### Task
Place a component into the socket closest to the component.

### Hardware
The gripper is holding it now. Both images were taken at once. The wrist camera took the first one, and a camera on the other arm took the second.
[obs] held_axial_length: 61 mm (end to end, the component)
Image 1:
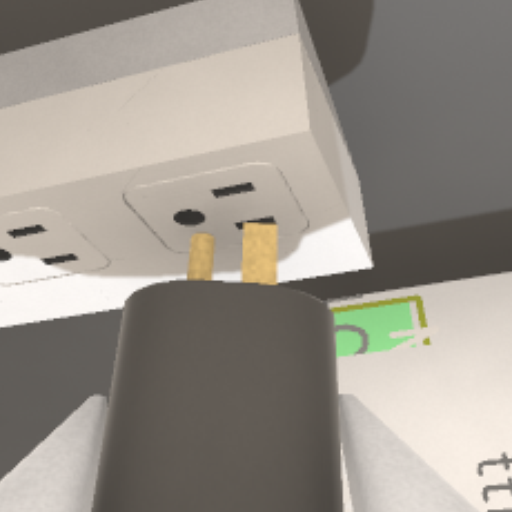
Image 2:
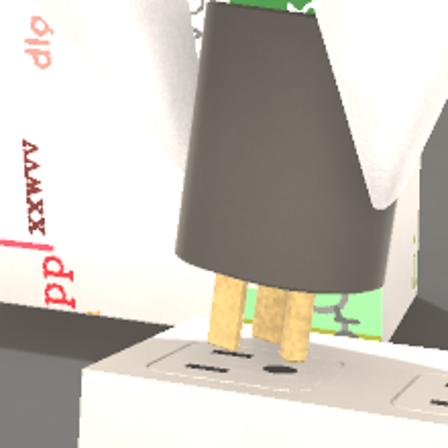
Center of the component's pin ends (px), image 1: (233, 238)
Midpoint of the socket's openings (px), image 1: (218, 212)
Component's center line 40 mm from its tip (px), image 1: (219, 477)
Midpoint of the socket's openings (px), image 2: (247, 364)
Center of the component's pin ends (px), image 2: (266, 351)
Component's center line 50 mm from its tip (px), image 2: (305, 74)
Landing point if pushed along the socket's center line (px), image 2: (266, 355)
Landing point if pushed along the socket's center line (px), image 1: (233, 234)
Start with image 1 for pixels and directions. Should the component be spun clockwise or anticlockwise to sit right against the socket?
anticlockwise
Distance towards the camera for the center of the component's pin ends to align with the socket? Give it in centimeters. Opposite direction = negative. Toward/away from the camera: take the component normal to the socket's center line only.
0.88
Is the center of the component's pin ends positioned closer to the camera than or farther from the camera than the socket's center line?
Farther
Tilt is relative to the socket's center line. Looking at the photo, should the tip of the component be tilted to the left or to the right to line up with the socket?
To the left.
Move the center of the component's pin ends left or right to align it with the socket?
Left
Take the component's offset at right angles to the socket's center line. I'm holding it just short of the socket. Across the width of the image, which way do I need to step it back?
To the left.
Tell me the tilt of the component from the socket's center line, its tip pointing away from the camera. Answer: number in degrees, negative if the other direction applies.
-1
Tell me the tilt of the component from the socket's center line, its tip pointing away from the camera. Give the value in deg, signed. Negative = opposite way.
-1
